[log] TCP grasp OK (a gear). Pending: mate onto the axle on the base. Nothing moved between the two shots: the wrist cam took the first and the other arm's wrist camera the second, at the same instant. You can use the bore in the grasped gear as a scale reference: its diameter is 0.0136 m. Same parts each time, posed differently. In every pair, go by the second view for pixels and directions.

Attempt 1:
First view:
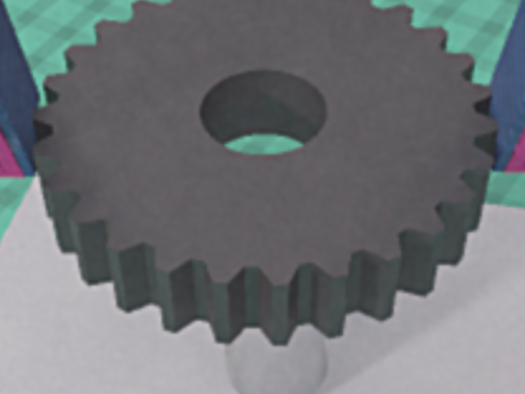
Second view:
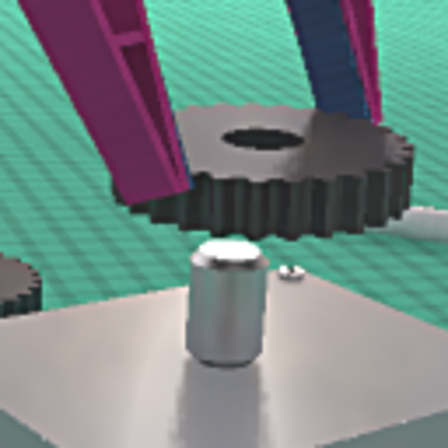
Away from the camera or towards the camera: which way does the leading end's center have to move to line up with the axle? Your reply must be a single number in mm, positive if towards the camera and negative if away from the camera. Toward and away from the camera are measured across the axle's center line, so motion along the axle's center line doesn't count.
-2.9
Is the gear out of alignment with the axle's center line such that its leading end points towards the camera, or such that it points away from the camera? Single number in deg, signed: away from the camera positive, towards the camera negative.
2
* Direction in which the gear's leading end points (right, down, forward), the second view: [-0.04, 0.94, 0.33]

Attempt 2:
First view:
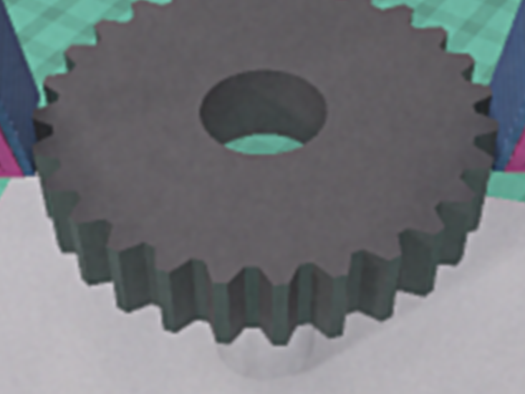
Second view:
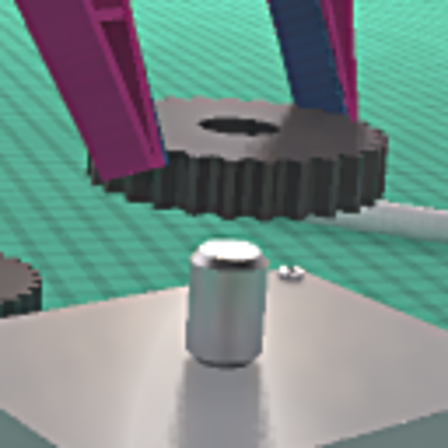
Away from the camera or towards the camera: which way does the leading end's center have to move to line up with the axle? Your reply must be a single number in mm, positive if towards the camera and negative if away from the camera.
0.0
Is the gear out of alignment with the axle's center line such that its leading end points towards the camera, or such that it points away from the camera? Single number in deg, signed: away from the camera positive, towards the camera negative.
0
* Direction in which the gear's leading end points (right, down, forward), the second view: [-0.07, 0.96, 0.29]

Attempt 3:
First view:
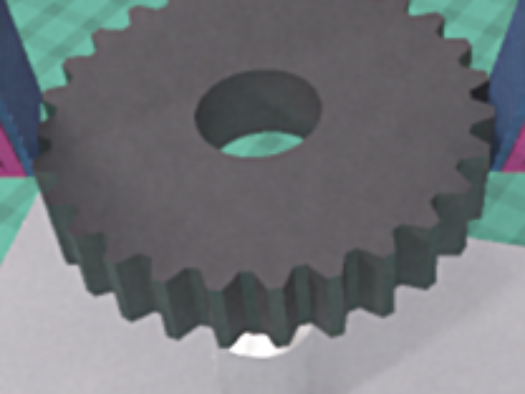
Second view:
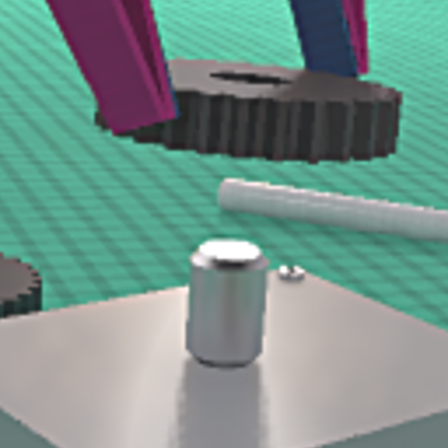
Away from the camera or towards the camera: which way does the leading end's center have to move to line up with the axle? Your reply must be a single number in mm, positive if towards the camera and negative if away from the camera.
-2.1
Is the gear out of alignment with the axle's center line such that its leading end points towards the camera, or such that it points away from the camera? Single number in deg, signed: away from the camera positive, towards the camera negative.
-3
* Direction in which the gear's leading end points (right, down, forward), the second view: [-0.09, 0.97, 0.23]

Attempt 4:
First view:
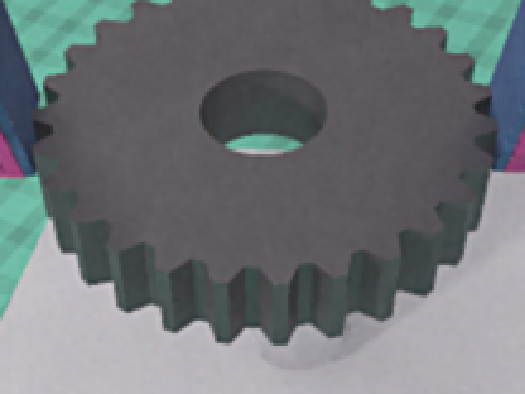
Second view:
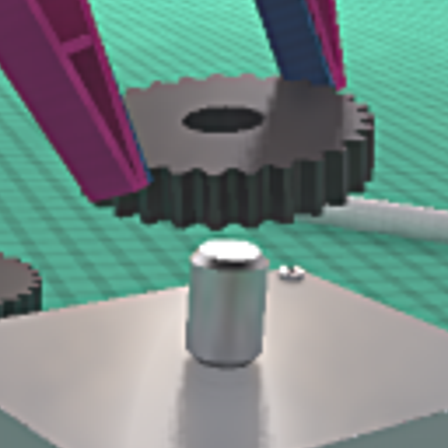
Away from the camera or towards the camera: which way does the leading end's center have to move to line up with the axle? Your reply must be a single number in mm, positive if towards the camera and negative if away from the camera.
1.1
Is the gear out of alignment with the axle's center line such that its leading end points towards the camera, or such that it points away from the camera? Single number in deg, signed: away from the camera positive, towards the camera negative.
8
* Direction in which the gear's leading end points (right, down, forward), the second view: [0.02, 0.91, 0.42]
